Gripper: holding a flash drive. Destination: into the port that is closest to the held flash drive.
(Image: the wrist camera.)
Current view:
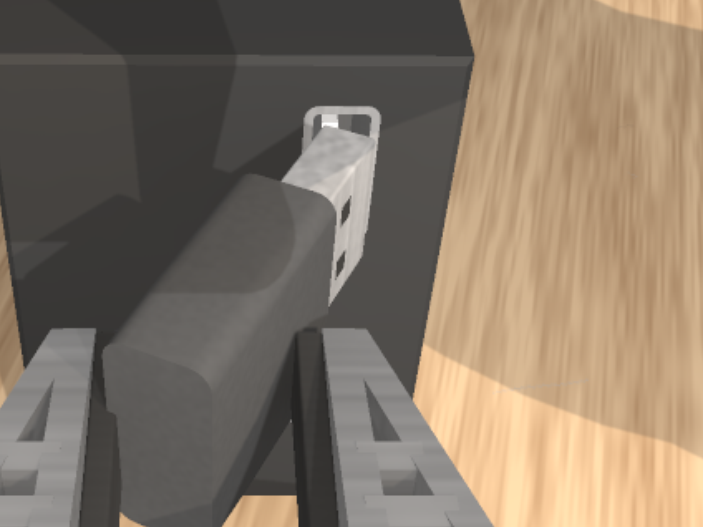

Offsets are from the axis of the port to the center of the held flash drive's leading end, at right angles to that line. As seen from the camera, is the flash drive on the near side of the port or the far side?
near

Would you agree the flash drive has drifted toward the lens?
Yes

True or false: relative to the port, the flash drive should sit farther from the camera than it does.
True

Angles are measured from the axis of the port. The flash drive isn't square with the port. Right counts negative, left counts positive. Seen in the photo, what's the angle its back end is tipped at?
26°

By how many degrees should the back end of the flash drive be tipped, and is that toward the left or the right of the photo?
26°, toward the right.

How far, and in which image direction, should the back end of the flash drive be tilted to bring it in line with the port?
26° to the right
